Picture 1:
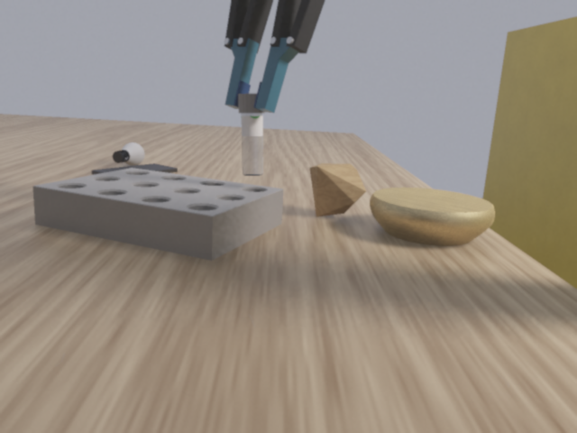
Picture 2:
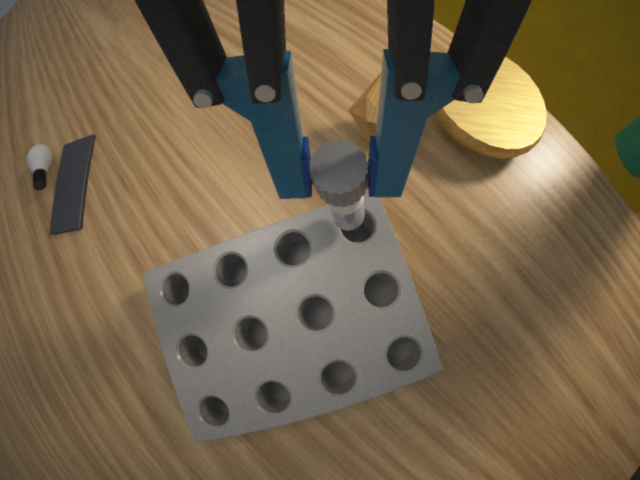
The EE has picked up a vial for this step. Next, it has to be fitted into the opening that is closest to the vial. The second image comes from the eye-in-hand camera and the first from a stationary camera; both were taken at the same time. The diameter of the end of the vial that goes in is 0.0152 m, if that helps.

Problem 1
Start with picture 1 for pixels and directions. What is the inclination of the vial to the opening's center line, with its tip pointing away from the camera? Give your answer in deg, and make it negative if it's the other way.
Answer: -3

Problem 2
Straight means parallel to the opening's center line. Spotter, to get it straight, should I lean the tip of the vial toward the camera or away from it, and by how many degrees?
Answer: Away from the camera, 3°

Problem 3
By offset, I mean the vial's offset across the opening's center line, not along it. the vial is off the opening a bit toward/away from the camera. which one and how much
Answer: away, 5.1 mm

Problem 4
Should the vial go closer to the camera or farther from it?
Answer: Closer
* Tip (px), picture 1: [252, 175]
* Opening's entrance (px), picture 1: [254, 189]
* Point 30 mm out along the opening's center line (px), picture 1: [255, 147]
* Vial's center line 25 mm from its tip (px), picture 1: [252, 140]
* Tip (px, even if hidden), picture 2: [348, 215]
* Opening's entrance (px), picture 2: [357, 225]
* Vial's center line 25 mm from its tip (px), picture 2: [345, 198]
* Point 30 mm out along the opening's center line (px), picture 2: [360, 208]
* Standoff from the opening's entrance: 9.5 mm
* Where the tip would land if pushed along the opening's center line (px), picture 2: [348, 220]
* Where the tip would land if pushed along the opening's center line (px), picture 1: [252, 187]

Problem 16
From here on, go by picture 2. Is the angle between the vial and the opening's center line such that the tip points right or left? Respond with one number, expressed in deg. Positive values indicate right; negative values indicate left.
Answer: 4

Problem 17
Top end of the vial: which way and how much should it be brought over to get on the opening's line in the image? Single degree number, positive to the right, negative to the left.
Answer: 4°
